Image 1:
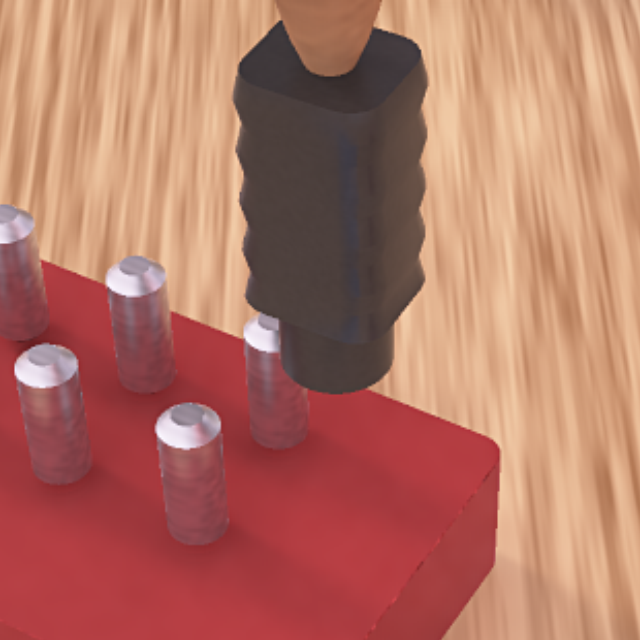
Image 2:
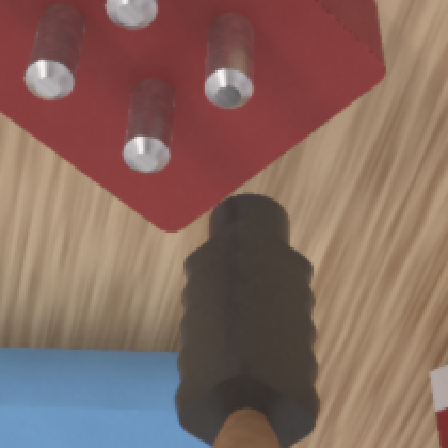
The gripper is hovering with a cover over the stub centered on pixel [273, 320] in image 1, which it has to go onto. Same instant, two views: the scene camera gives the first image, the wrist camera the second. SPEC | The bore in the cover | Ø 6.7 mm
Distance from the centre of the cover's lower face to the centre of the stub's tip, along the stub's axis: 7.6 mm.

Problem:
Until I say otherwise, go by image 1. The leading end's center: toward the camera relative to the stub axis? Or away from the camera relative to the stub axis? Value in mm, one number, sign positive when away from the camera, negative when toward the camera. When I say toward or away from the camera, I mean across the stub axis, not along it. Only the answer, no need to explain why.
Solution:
-14.0

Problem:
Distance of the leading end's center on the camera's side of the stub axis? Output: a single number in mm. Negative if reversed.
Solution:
+14.0

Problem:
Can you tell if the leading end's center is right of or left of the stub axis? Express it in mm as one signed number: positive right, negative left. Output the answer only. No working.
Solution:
+6.0

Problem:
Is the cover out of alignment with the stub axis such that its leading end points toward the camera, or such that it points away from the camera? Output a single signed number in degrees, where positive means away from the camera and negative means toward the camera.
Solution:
0.0

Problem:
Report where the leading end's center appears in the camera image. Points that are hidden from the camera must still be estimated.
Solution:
[337, 356]

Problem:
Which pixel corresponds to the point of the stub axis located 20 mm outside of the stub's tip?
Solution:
[264, 159]

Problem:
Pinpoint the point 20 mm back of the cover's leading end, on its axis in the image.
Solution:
[333, 185]

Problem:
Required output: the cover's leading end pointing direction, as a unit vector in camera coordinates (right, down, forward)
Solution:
[0.00, 0.69, 0.73]

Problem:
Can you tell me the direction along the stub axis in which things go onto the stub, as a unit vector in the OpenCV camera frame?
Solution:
[0.00, 0.69, 0.73]

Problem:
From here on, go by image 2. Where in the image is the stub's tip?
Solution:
[228, 95]

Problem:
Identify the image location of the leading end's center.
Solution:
[249, 222]

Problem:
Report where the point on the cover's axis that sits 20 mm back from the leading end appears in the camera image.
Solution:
[248, 335]

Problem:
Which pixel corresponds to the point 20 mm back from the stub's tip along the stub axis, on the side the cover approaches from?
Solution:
[224, 197]

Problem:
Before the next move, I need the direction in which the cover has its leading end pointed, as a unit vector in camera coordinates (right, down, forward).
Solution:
[0.00, -0.62, 0.79]

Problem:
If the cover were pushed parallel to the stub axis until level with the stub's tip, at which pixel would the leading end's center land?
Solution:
[249, 185]

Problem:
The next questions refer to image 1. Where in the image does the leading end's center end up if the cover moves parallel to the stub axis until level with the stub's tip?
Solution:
[338, 414]
